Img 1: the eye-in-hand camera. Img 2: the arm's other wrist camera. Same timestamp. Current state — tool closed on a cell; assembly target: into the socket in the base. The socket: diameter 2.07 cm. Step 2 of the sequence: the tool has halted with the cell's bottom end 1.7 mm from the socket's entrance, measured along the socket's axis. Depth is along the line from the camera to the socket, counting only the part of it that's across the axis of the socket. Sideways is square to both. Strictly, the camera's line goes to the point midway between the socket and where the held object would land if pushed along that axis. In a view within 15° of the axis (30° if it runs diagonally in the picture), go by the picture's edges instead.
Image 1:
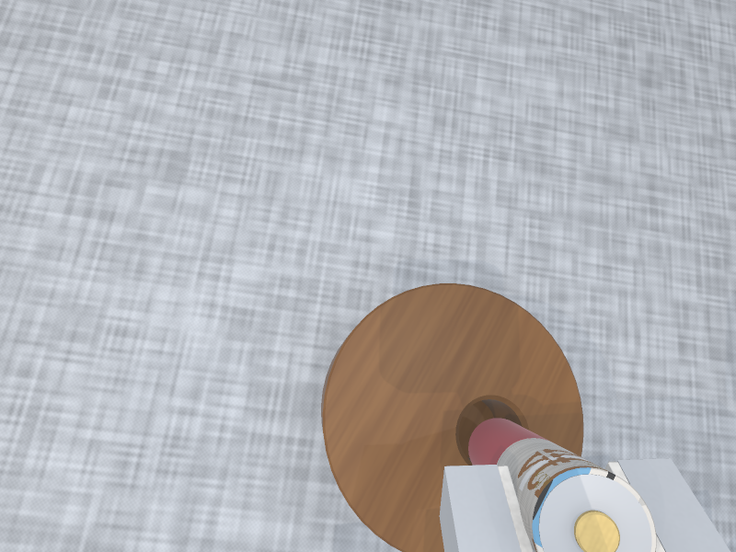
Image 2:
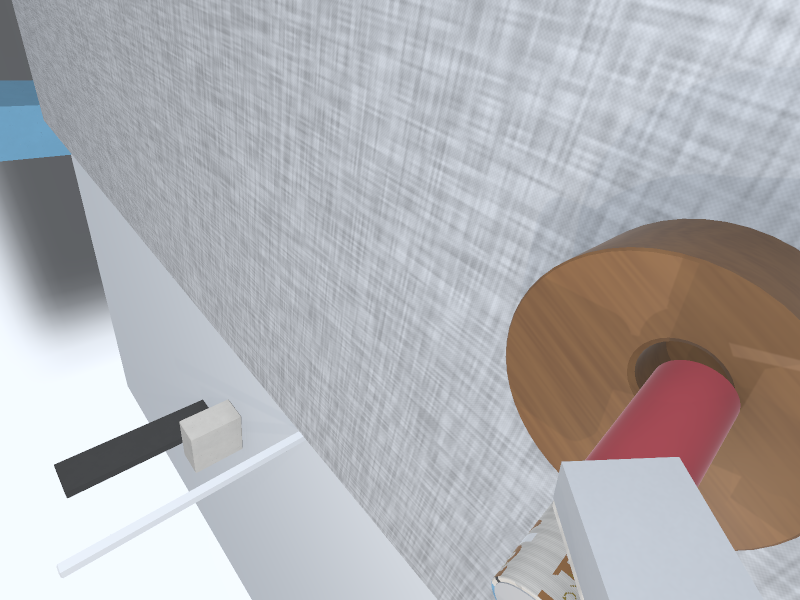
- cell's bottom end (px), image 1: [499, 449]
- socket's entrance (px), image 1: [493, 434]
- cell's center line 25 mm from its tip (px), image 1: [522, 469]
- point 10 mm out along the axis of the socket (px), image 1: [507, 439]
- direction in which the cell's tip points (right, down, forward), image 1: [0.07, 0.20, 0.98]
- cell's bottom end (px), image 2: [694, 392]
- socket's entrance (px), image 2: [677, 383]
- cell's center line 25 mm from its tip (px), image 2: [646, 463]
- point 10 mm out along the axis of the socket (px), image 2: [660, 401]
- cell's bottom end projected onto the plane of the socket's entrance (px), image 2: [696, 389]
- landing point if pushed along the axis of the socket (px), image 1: [497, 448]
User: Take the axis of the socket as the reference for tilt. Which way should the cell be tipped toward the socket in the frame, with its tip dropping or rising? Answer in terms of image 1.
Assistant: dropping
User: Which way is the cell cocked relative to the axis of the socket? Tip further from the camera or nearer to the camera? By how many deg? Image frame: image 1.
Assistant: 9.8 degrees further
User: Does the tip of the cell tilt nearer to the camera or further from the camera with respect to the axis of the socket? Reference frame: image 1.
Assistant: further
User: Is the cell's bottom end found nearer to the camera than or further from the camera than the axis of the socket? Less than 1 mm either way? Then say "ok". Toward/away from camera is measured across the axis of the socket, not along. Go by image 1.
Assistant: further
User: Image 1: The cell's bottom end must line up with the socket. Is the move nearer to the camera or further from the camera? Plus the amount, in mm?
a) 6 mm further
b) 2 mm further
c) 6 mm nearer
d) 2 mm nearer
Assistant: d
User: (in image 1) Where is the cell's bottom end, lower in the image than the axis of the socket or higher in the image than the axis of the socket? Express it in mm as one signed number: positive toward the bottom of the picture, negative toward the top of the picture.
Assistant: 3
